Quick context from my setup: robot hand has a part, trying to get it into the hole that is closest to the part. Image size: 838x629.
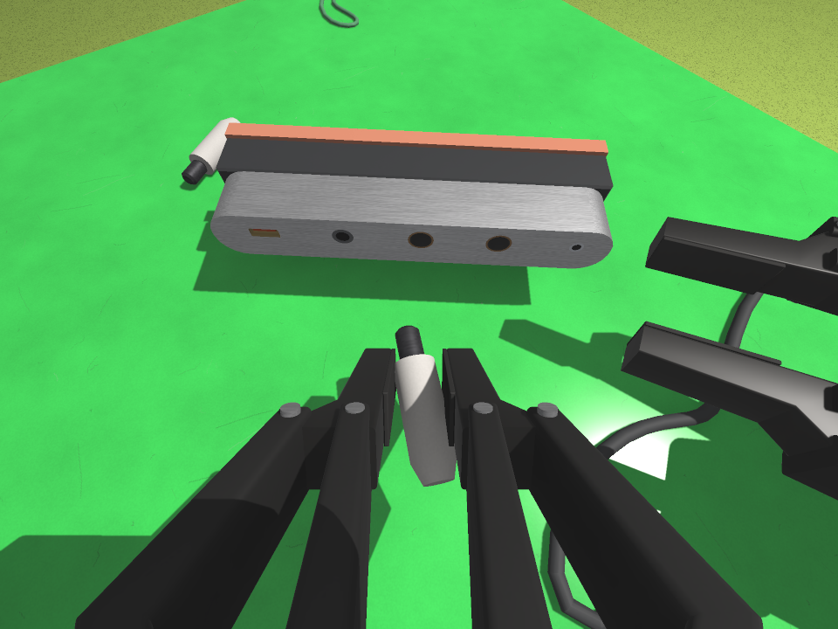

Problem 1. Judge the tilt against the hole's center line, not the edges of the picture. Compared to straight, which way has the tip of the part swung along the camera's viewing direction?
Away from the camera

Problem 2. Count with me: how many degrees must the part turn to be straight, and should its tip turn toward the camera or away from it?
3 degrees, toward the camera.

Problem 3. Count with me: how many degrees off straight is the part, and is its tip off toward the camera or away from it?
3 degrees, away from the camera.

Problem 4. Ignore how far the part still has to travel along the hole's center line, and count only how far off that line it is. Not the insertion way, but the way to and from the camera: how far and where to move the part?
1.9 mm farther from the camera

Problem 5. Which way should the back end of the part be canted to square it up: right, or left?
It should be canted left.

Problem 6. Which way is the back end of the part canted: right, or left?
It's canted right.

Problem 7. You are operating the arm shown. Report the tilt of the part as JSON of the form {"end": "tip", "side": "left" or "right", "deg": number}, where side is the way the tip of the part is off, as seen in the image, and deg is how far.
{"end": "tip", "side": "left", "deg": 14}

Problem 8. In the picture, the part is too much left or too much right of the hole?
Too much left
